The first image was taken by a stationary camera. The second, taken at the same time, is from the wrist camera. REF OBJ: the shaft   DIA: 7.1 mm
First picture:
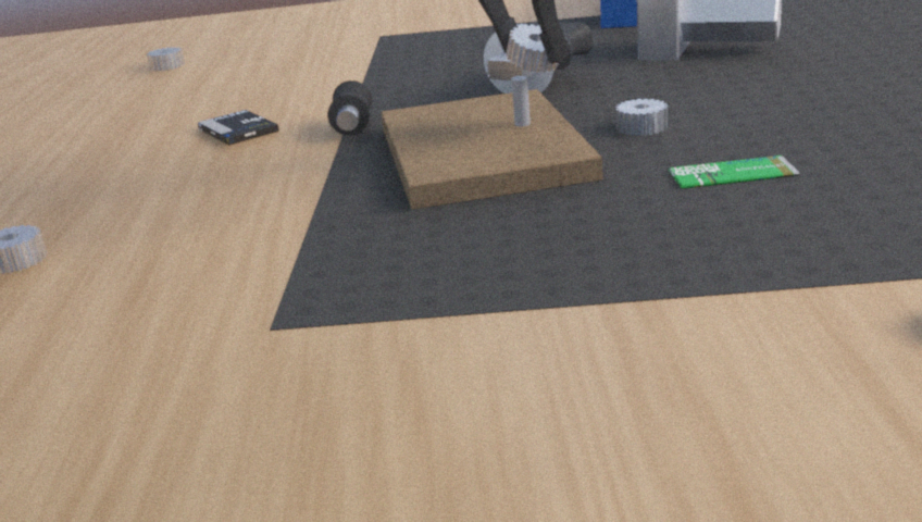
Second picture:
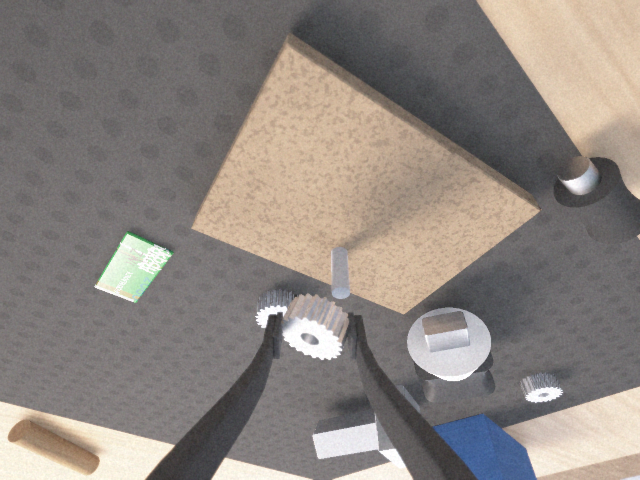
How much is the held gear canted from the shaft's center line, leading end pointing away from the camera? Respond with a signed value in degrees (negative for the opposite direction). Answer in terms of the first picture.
15
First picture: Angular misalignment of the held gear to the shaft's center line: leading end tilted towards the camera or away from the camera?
away
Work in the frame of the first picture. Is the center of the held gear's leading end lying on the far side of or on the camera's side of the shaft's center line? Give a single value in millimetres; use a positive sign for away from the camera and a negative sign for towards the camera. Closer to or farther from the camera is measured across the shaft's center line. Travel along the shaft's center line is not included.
-4.7
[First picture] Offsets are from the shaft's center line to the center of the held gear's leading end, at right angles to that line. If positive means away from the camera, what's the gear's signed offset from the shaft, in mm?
-4.7 mm
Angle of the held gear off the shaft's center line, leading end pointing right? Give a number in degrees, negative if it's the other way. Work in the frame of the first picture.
-14
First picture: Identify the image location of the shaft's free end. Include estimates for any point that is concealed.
x=519, y=78
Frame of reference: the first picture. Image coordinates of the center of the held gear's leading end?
x=532, y=58
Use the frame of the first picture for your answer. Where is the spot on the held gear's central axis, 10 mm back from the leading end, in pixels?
x=536, y=38
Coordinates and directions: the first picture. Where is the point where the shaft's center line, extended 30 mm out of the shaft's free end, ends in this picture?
x=514, y=11
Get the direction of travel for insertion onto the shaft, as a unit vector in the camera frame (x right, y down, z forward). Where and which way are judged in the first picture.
[0.10, 0.90, 0.42]
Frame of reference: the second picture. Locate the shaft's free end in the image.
x=341, y=293
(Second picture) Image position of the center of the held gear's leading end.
x=320, y=315
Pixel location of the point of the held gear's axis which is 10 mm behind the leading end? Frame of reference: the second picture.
x=310, y=338
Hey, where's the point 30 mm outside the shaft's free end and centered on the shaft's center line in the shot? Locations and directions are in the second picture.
x=344, y=365
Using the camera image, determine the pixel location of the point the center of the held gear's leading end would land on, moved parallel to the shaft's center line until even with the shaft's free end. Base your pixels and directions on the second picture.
x=320, y=295
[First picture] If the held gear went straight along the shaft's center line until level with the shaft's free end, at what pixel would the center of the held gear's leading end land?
x=533, y=79
